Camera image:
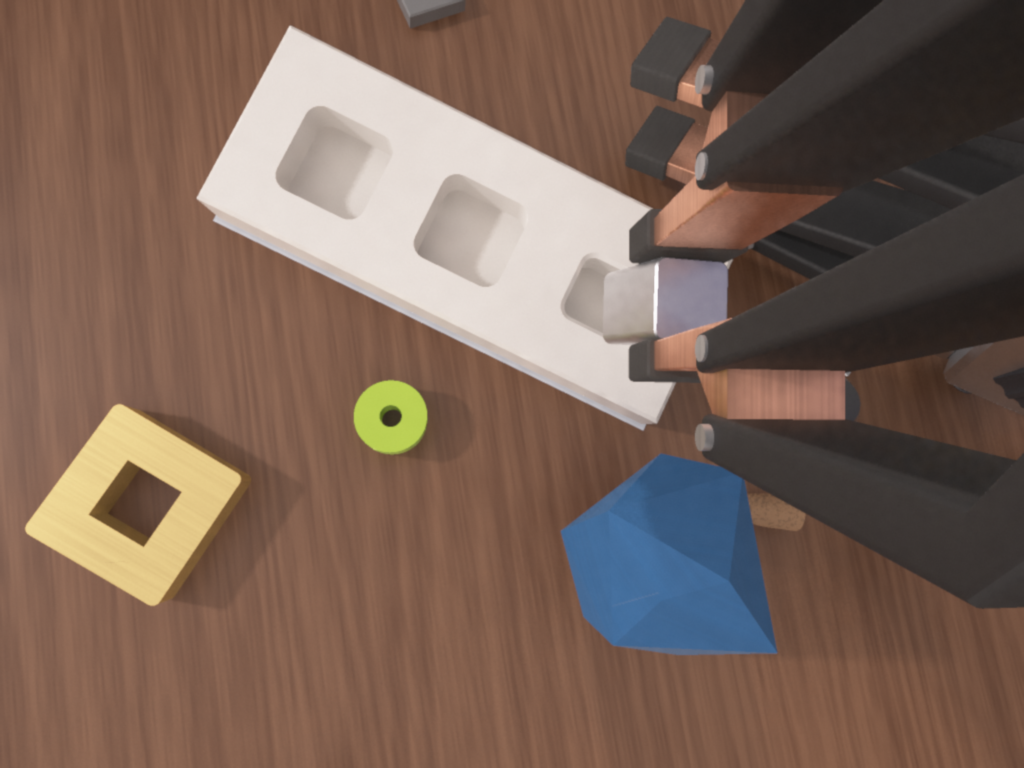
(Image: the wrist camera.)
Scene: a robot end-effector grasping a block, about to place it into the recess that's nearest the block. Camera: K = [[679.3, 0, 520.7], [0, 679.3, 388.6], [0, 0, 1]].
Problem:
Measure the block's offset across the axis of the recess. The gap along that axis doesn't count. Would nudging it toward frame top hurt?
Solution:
No
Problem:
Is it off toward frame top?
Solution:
No
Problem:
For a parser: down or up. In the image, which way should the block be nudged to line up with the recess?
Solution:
up
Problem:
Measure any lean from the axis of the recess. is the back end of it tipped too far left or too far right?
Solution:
right
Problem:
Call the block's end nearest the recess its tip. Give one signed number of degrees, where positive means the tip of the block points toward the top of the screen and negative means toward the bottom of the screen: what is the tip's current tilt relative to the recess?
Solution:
5
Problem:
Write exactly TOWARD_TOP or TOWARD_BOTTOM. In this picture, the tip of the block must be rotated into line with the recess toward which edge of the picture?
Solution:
TOWARD_BOTTOM
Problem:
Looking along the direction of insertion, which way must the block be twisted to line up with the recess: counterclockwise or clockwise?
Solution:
clockwise
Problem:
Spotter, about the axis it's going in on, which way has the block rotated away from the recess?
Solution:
Counterclockwise
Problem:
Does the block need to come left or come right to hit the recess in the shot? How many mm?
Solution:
Left, 1 mm
